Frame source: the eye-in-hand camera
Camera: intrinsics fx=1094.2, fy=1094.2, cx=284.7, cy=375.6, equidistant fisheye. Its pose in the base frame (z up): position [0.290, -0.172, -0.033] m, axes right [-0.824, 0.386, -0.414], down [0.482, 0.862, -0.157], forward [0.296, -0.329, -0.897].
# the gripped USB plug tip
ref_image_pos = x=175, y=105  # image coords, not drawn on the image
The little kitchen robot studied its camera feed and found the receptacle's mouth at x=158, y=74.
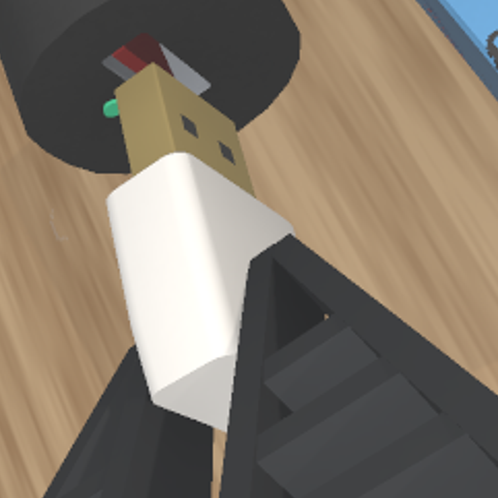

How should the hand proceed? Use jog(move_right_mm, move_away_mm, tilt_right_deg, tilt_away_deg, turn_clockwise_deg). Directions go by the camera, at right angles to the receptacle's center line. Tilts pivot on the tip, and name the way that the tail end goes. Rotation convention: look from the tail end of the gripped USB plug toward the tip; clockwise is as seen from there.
jog(-0.2, -0.9, 7, 8, 5)
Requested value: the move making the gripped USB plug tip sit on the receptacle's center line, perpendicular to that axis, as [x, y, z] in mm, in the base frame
[-0.1, 0.0, 1.0]
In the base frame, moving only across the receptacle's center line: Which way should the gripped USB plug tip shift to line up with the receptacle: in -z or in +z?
+z
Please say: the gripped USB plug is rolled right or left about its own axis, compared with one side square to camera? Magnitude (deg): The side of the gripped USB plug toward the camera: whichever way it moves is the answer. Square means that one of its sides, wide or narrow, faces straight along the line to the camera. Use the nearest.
Left, 29.0°
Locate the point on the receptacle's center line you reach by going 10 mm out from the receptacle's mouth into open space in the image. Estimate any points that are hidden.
x=197, y=160
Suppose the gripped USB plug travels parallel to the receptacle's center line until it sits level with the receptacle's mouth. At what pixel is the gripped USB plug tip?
x=163, y=78
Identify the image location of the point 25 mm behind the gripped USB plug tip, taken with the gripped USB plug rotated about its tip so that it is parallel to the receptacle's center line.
x=285, y=346
